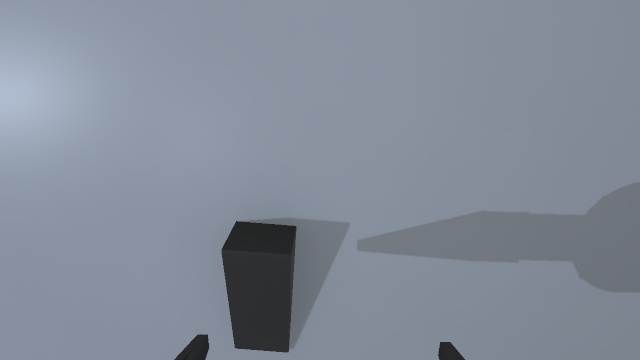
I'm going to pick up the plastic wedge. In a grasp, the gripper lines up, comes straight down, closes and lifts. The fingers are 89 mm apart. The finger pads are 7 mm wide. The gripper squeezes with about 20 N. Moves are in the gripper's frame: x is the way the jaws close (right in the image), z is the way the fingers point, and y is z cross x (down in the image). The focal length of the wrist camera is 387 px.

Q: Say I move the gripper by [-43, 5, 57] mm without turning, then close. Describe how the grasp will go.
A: It's held firmly, and lifts cleanly.
